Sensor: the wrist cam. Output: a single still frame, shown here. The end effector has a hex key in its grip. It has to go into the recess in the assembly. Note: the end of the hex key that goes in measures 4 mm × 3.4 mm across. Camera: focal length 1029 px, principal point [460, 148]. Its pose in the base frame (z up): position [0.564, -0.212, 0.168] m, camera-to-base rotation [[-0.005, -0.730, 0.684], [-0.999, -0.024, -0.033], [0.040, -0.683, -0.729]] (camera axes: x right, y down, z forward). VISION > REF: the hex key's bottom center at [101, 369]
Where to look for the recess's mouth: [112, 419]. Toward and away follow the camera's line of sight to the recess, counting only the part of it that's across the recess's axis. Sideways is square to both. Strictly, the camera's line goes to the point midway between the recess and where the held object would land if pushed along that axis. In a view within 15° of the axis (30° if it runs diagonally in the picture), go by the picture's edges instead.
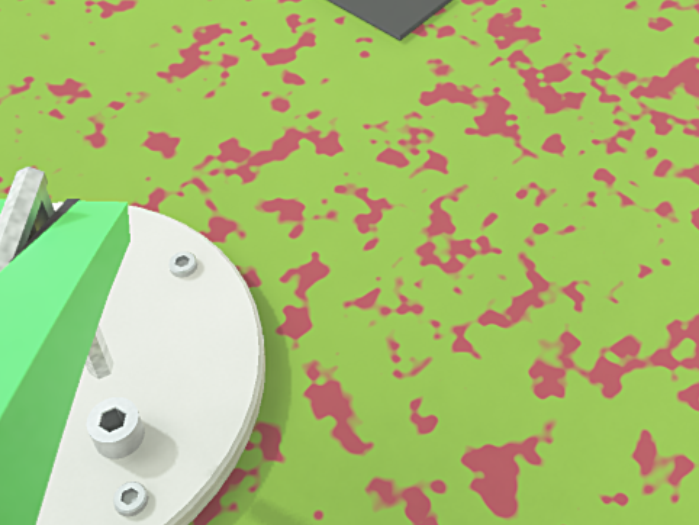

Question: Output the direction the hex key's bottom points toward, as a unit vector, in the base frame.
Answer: [0.00, 0.00, -1.00]
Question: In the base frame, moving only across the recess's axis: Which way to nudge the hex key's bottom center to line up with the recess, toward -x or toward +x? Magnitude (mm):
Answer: 2.9 mm -x
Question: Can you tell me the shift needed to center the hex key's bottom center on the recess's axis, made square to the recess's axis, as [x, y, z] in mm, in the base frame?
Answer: [-2.9, -0.1, 0.0]
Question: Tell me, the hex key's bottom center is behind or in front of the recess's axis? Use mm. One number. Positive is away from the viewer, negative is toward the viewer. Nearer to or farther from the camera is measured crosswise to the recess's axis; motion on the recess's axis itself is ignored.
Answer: 2.6
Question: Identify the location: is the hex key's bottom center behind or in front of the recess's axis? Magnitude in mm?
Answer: 2.6 mm behind
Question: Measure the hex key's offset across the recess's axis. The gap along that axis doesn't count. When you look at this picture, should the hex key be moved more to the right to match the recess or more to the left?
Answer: left
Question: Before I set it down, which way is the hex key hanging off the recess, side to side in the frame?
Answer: Right
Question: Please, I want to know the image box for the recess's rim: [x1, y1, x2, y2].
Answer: [99, 408, 125, 431]
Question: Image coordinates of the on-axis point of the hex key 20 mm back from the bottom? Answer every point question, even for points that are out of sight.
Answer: [72, 296]
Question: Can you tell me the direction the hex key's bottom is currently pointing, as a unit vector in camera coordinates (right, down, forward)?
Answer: [-0.04, 0.68, 0.73]
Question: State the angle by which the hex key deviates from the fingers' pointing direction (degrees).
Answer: 62.1
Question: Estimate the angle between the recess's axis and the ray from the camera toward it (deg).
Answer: 32.0
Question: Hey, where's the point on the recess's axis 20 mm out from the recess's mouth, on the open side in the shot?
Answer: [85, 354]
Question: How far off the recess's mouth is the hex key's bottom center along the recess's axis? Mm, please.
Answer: 10.9 mm
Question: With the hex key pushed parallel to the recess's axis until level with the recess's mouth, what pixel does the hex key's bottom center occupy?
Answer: [115, 403]
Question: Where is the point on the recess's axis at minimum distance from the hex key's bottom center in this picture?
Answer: [98, 385]
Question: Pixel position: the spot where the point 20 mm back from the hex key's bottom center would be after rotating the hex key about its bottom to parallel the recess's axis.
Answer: [72, 296]
